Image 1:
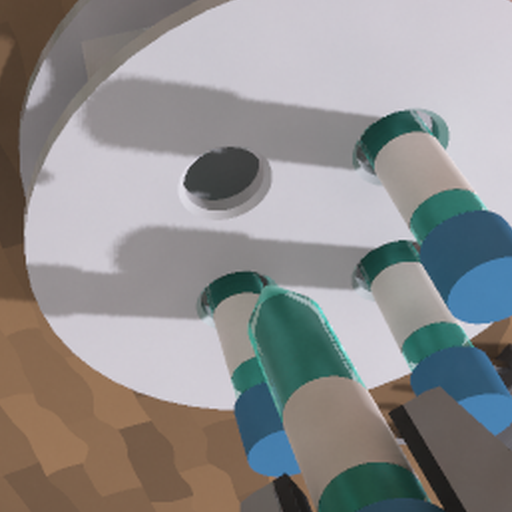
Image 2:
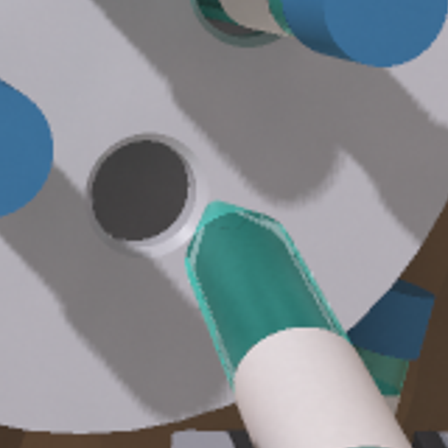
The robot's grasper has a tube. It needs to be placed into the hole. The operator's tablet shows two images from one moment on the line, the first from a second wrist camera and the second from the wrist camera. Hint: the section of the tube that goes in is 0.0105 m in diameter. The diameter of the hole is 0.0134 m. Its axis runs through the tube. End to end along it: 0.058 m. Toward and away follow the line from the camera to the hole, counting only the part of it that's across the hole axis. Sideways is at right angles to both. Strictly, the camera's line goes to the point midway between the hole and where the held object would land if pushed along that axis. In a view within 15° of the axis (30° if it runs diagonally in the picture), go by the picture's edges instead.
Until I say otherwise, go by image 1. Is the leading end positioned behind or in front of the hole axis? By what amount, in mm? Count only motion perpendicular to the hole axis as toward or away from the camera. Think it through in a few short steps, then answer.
Image 1: leading end at [269, 292], hole at [225, 184]
Image 2: leading end at [216, 211], hole at [146, 196]
Let g be the gap along the axis, d the offset away from image 1's camera, and s the offset to the right in image 1
s ≈ 0.7 mm
In image 1 it looks 17.2 mm out along the axis: 0.65 g + 0.76 d = 17.2
In image 2 it looks -3.0 mm across the axis (down is positive): -0.93 d + 0.36 s = -3.0
Solving: g = 22.4 mm, d = 3.5 mm
Answer: Behind, 3.5 mm
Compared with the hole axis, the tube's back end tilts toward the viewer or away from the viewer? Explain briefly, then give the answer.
If it were straight, the tube would be seen about 48° from end-on
It's seen about 32° from end-on
Its back end leans 48 - 32 = 16° toward the viewer, so its leading end points away from the viewer
Answer: Toward
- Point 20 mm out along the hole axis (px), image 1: [255, 267]
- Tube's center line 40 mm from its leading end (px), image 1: [360, 482]
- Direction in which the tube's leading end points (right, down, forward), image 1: [0.00, -0.37, 0.93]
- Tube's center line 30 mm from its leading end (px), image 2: [303, 391]
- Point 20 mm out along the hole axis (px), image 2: [205, 238]
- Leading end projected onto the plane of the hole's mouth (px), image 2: [149, 168]
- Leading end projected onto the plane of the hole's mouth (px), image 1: [234, 197]
